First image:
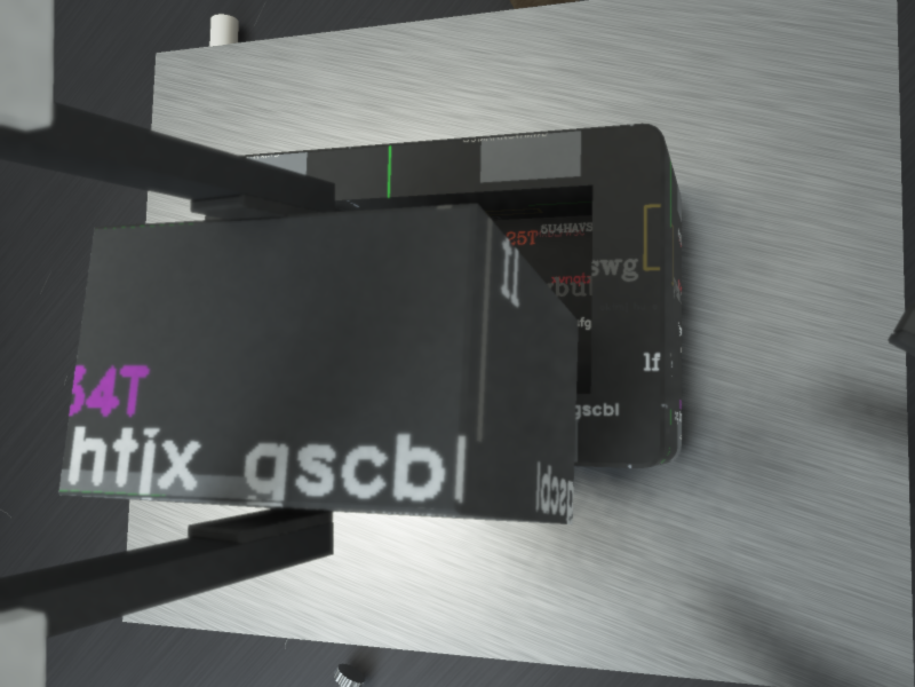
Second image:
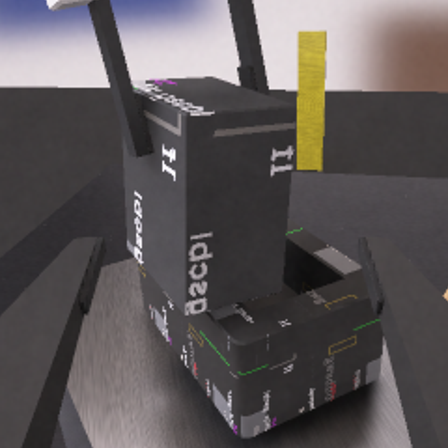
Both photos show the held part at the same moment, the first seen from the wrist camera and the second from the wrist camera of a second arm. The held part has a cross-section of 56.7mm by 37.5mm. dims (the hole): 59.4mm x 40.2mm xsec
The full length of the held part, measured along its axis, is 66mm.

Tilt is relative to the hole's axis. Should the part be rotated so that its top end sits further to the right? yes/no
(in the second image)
no

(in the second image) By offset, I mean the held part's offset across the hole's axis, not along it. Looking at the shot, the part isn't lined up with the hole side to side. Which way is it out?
Left

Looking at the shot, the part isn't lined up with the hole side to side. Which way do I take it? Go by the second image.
Right

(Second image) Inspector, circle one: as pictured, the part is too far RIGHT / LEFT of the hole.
Left

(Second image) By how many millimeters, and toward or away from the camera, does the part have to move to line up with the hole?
11 mm away from the camera.

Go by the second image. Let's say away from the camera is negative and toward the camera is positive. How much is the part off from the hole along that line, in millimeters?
+11 mm

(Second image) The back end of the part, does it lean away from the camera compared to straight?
Yes

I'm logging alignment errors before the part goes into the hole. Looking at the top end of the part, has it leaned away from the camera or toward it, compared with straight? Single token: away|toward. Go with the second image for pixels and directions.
away
